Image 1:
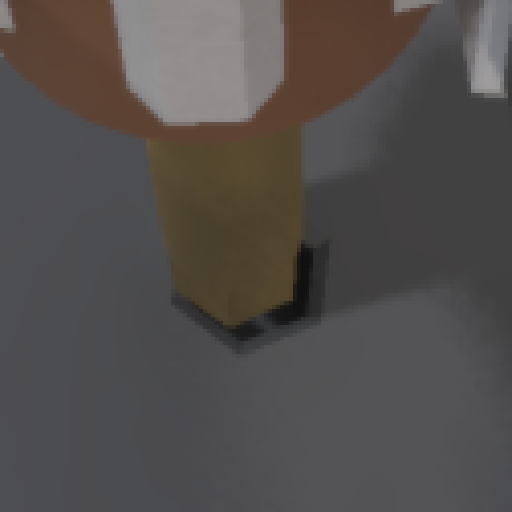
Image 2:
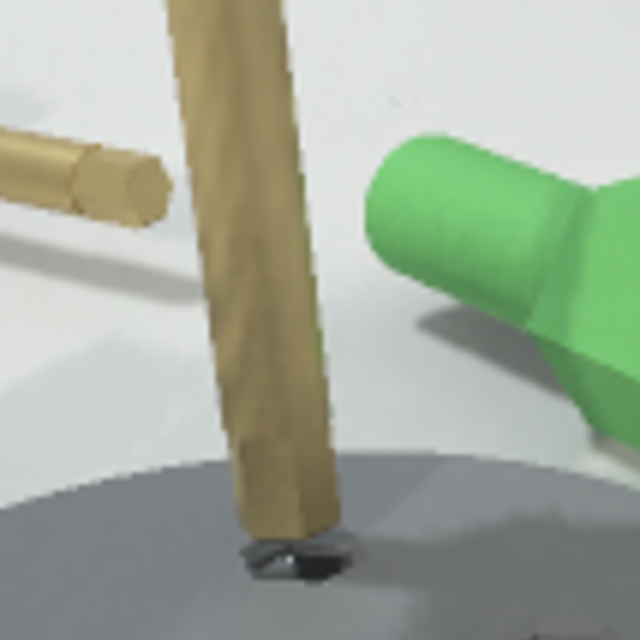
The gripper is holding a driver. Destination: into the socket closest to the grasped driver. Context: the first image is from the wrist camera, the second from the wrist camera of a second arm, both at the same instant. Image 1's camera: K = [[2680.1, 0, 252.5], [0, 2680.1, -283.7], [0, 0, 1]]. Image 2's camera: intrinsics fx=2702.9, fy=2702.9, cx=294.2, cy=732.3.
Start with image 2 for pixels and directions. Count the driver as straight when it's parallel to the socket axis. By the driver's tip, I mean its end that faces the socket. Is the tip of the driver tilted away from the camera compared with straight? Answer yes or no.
no
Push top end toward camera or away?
toward
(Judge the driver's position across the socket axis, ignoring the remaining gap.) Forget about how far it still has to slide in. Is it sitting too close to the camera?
No
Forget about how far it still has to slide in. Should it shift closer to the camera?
Yes
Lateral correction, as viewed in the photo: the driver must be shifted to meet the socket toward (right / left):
Right
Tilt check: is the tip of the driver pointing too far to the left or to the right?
right
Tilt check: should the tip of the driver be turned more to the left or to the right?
left
